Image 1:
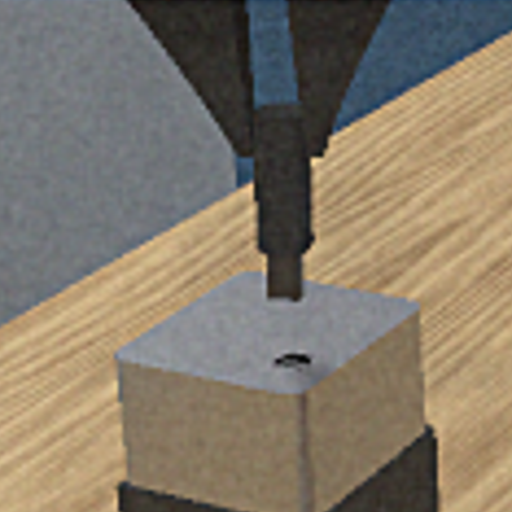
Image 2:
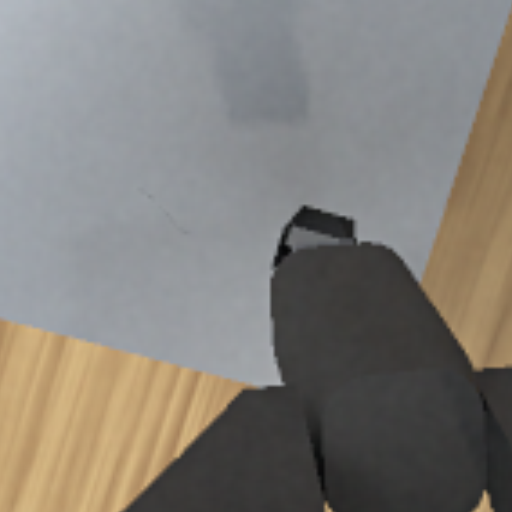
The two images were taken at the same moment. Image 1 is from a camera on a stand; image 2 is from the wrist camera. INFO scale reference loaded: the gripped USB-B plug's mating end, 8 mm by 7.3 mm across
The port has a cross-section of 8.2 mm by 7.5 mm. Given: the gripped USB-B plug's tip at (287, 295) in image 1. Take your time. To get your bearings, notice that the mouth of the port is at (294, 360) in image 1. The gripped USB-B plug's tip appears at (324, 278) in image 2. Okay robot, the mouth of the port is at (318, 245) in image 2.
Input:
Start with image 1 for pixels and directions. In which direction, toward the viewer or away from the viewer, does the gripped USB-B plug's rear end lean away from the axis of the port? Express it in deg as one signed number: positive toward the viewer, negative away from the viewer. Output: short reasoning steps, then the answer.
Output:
If it were straight, the gripped USB-B plug would be seen about 67° from end-on
It's seen about 69° from end-on
Its rear end leans 69 - 67 = 2° away from the viewer, so its tip points toward the viewer
=> -2
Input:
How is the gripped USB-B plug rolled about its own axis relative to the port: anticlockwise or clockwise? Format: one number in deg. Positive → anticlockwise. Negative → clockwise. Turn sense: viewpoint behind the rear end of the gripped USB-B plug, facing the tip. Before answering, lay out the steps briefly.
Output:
Across its tip, its midline runs from (270, 294) to (304, 296)
Matched to the port, that would run from (273, 292) to (301, 298)
So it's rolled about 20° anticlockwise
=> +20
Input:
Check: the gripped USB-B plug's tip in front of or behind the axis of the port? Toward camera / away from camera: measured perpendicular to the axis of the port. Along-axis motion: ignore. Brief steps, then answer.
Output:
Image 1: tip at (287, 295), port at (294, 360)
Image 2: tip at (324, 278), port at (318, 245)
Let g be the gap along the axis, d the offset away from image 1's camera, and s the offset to the right in image 1
s ≈ -0.5 mm
In image 1 it looks 15.5 mm out along the axis: 0.91 g + 0.41 d = 15.5
In image 2 it looks 3.2 mm out along the axis: 0.28 g - 0.96 d + 0.03 s = 3.2
Solving: g = 16.4 mm, d = 1.4 mm
=> Behind
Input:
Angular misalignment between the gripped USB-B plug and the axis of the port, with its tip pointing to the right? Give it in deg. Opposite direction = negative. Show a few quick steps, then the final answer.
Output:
Tip at (287, 295)
30 mm back along its center line: (283, 174)
If it were straight, that would be at (279, 175)
The difference has a component of 3.9 px to the right
At about 4.33 px/mm, that's 3.9 / 4.33 = 0.9 mm
Its rear end leans asin(0.9 / 30) = 2° that way, so its tip points to the left
=> -2
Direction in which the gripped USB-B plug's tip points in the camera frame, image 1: [0.02, 0.92, 0.40]
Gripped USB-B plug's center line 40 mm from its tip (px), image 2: (392, 424)
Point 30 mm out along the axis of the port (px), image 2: (350, 337)
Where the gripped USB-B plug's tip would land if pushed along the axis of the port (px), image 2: (309, 233)
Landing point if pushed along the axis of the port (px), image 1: (291, 358)
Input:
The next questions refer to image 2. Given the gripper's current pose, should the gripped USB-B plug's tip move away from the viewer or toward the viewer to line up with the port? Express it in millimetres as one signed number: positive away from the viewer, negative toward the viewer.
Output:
+1.5
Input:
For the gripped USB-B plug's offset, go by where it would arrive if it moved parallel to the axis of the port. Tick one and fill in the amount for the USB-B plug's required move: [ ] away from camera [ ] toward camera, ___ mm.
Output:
Away from camera, 1.5 mm
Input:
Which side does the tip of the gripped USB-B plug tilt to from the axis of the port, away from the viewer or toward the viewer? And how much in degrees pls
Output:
Away, 1°
